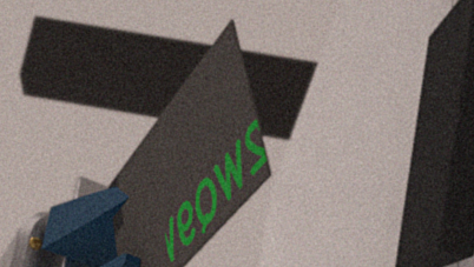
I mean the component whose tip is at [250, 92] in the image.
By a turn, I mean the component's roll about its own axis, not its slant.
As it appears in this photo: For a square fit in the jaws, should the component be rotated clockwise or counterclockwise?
Clockwise

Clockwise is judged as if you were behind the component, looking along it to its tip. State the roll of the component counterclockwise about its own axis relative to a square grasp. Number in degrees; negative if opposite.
-15

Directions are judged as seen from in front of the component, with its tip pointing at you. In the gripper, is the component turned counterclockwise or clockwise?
Counterclockwise
